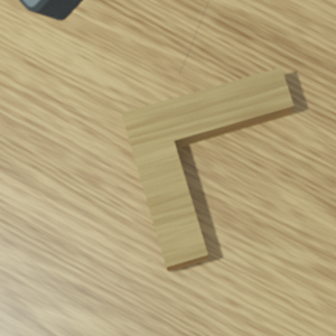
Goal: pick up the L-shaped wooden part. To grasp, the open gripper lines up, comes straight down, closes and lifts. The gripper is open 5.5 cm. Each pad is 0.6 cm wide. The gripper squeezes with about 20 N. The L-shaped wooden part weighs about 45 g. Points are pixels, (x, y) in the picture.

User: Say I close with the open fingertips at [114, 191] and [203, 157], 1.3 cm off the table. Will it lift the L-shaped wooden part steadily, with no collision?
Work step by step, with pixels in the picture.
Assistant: Way in: clear.
The fingers overlap it by 0.5 cm from their tips.
Width at the pads: 2.4 cm
Once gripped, the pads press on it about 5° from head-on.
Weight: about 45 g
Center of mass: [192, 152], 2.2 cm horizontally from the middle of where it's gripped
The pads can hold that.
Answer: Yes.
